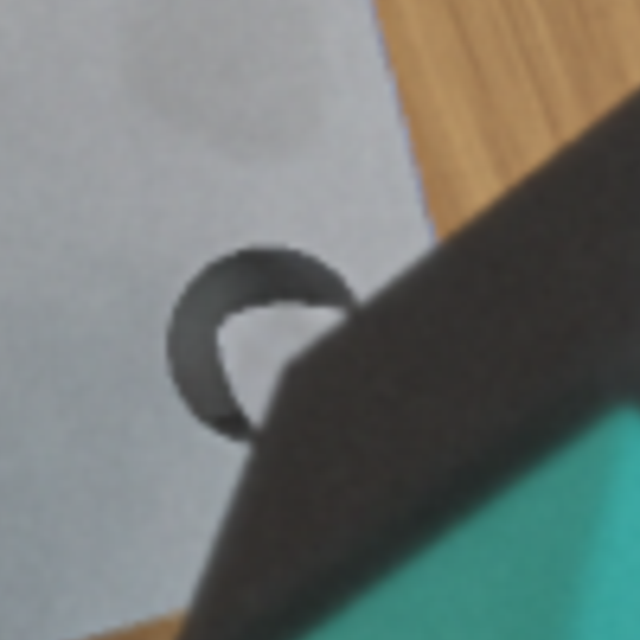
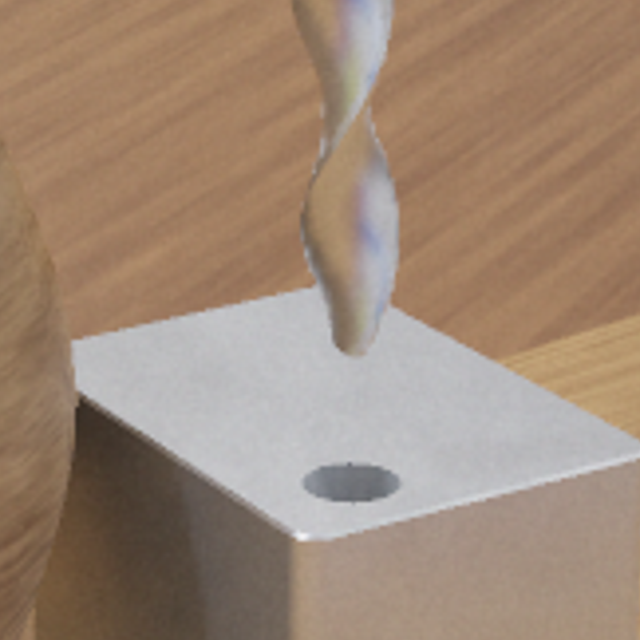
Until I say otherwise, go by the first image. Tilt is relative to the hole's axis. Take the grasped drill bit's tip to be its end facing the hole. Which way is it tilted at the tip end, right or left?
left
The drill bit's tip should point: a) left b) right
b
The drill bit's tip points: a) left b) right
a
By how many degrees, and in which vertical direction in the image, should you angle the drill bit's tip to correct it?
4° down
